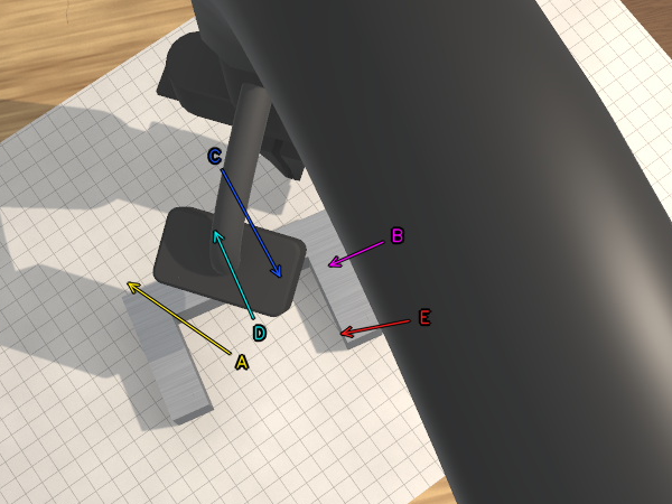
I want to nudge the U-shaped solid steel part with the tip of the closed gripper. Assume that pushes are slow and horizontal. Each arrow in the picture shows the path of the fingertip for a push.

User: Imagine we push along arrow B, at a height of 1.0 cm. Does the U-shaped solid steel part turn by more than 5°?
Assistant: No
